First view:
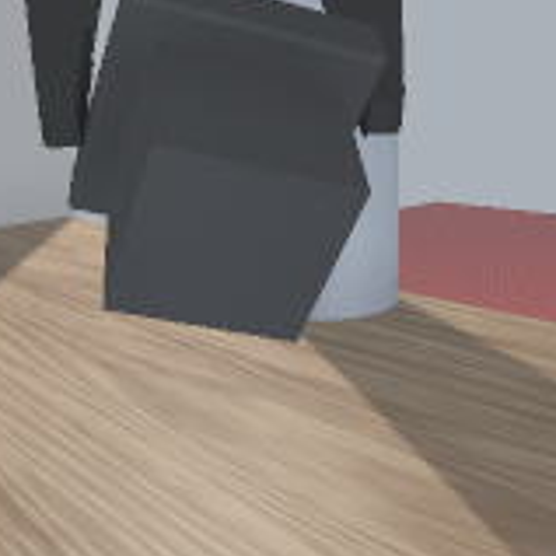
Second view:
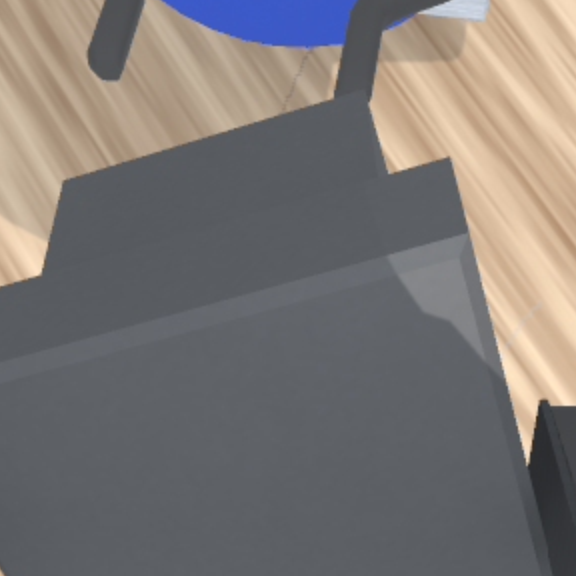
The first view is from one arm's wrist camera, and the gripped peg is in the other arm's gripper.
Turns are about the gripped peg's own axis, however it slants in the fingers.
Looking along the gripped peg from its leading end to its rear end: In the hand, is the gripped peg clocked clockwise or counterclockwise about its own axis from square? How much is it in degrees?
Clockwise, 18 degrees
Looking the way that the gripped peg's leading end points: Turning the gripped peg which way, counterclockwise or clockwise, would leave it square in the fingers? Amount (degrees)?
Clockwise, 18 degrees
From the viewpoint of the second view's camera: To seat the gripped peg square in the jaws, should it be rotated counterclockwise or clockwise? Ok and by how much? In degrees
Clockwise, 18 degrees
